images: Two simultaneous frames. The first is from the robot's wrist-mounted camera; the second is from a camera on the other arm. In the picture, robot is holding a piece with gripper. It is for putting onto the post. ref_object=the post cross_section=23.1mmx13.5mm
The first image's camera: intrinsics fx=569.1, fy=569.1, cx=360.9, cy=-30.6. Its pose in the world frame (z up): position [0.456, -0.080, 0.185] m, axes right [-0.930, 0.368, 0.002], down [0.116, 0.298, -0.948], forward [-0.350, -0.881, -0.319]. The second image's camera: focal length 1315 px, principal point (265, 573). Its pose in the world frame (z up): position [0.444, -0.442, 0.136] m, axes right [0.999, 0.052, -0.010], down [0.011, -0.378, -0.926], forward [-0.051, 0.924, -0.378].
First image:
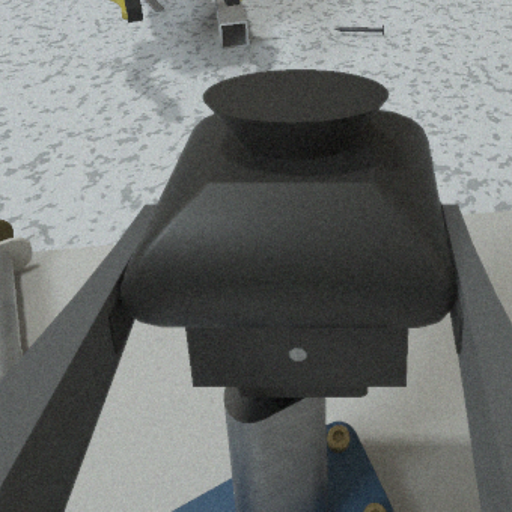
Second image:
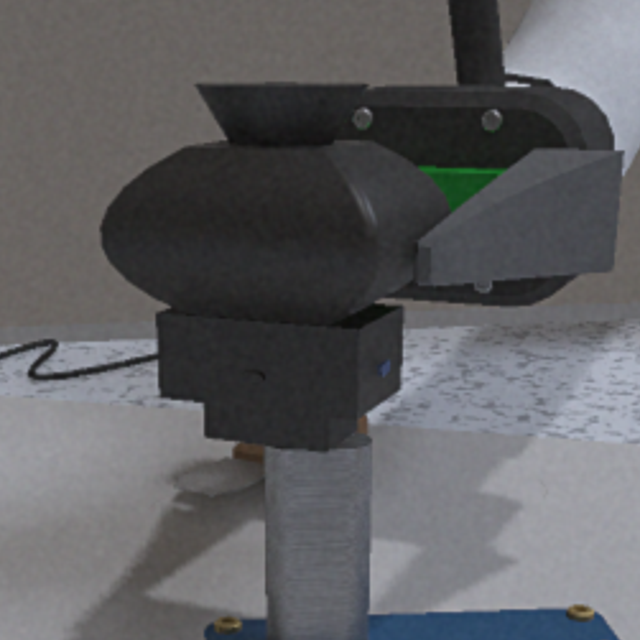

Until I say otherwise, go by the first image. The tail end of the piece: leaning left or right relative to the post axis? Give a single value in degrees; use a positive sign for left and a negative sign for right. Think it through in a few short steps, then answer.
Bottom at (306, 356)
50 mm back along its center line: (299, 176)
If it were straight, that would be at (299, 176)
The difference has a component of 0.0 px right
At about 4.96 px/mm, that's 0.0 / 4.96 = 0.0 mm
Its tail end leans asin(0.0 / 50) = 0° that way
Answer: 0
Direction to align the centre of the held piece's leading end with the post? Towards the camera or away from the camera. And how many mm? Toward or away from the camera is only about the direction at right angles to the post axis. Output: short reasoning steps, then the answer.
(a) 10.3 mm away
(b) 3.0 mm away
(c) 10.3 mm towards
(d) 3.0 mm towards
The first image: bottom at (306, 356), post at (275, 380)
The second image: bottom at (281, 434), post at (318, 440)
Let g be the gap along the axis, d the offset away from the first image's camera, and s the offset to the right in the first image
s ≈ 7.3 mm
In the first image it looks 3.3 mm out along the axis: 0.59 g + 0.81 d - 0.03 s = 3.3
In the second image it looks 1.4 mm out along the axis: 0.96 g - 0.28 d + 0.06 s = 1.4
Solving: g = 1.9 mm, d = 3.0 mm
Answer: d
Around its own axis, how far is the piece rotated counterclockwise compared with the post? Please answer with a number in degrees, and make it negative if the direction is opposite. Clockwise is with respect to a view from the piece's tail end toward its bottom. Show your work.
Across its bottom, its midline runs from (245, 356) to (367, 356)
Matched to the post, that would run from (247, 385) to (360, 330)
So it's rolled about 28° clockwise
Answer: -28
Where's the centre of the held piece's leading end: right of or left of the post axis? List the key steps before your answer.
Bottom at (306, 356), post at (275, 380)
Gap along the axis ≈ 1.8 mm
Pushed straight on, it lands at (306, 362)
Its miss has a component of 32.6 px right
Scale that way ≈ 4.45 px/mm
Offset = 32.6 / 4.45 = 7.3 mm
Answer: right
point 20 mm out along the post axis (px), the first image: (271, 313)
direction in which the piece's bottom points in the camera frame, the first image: [0.00, 0.95, 0.32]
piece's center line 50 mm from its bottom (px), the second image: (280, 188)
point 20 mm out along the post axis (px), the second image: (319, 347)
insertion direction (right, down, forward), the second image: [0.01, 0.93, 0.38]
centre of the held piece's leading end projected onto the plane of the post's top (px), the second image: (281, 442)
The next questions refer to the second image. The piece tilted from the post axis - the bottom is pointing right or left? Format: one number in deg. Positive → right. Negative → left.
0
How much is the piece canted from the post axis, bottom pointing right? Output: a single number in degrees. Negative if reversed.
0
